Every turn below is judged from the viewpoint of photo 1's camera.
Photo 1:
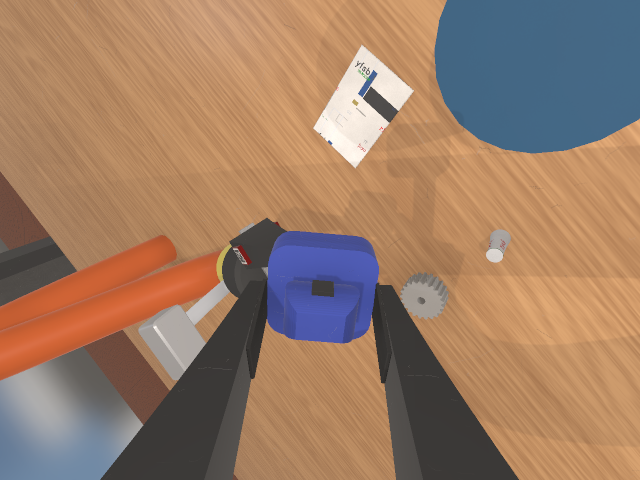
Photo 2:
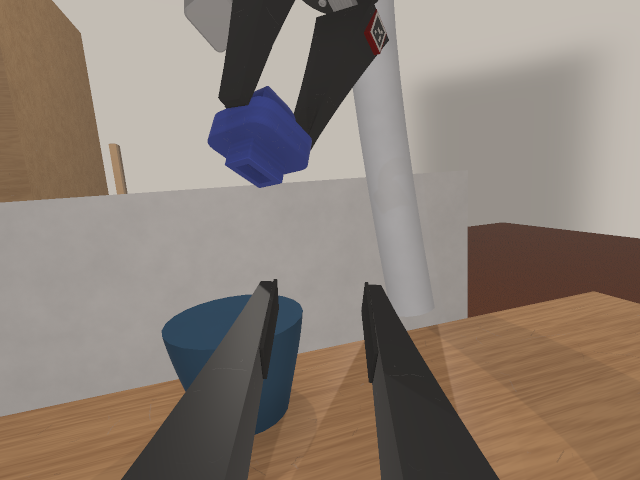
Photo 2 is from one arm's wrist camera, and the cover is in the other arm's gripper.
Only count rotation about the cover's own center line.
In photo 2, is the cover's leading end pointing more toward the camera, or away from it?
toward

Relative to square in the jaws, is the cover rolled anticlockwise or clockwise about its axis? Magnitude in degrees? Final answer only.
3 degrees clockwise

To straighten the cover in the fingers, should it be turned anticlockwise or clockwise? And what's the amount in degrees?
3 degrees anticlockwise
